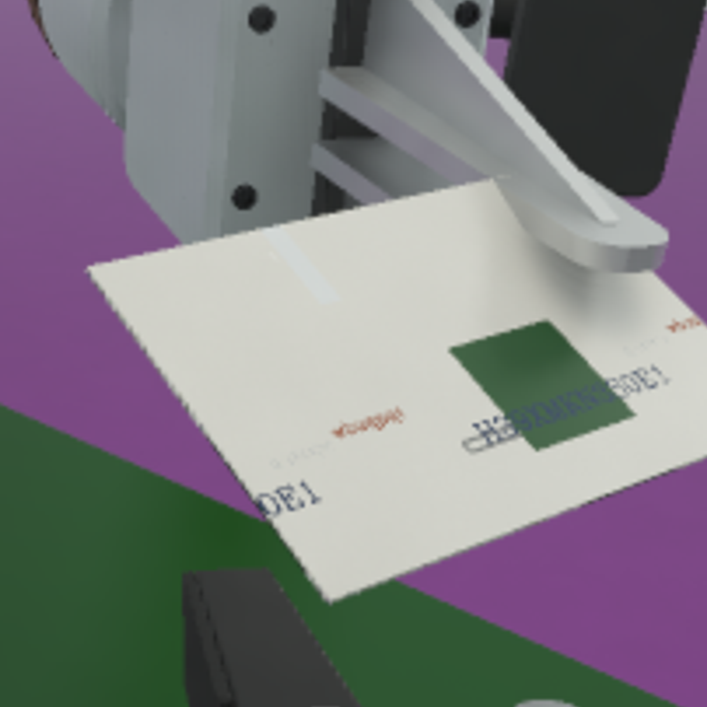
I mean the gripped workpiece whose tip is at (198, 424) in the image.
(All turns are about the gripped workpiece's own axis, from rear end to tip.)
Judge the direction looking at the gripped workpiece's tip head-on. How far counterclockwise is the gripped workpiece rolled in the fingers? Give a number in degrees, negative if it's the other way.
-23
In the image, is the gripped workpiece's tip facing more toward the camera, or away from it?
Toward
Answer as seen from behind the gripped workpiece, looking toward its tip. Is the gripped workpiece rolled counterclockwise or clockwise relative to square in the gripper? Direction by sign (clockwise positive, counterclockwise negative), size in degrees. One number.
-23
